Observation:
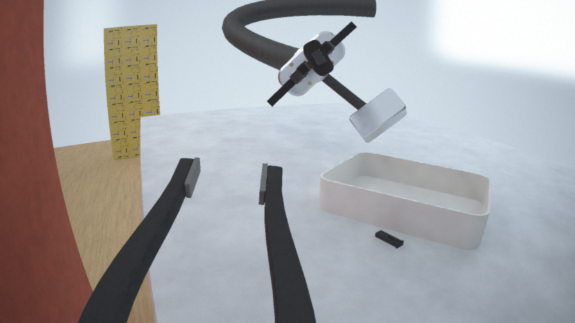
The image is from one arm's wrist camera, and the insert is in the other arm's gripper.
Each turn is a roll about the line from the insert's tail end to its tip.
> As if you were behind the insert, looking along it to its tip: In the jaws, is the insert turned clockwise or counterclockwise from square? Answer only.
counterclockwise
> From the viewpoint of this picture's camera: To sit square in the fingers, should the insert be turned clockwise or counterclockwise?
counterclockwise
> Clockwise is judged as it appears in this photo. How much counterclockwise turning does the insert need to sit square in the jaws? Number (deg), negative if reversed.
13
